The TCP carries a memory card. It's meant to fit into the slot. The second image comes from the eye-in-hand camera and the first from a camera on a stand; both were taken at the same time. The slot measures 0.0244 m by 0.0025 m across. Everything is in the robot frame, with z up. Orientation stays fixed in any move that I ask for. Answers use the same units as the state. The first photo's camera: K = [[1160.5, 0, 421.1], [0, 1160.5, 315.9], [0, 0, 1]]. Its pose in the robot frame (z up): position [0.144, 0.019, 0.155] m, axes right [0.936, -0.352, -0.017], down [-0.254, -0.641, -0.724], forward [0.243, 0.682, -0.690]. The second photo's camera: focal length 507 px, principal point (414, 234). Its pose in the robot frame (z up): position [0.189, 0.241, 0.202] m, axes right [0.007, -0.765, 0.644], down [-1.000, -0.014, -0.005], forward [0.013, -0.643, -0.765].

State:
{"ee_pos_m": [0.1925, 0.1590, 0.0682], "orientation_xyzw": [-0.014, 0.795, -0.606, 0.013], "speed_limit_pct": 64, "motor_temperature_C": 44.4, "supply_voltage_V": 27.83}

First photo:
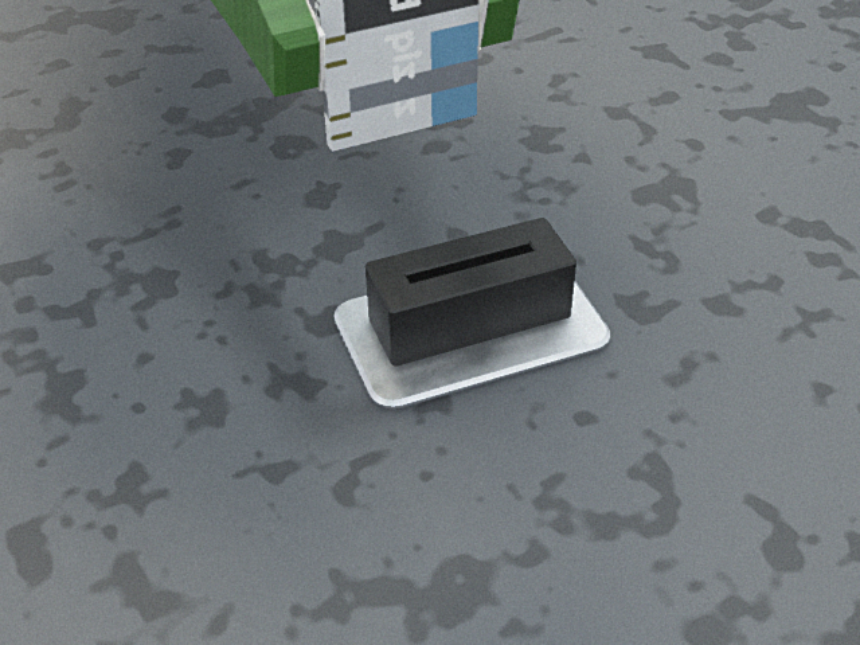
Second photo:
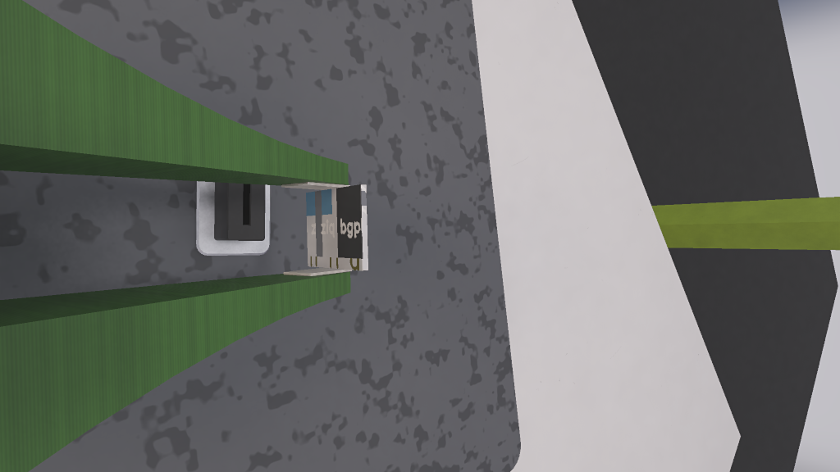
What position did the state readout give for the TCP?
[0.1925, 0.1590, 0.0682]
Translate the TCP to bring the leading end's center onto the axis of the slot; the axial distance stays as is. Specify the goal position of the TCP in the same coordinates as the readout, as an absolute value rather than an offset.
[0.2069, 0.1654, 0.0682]
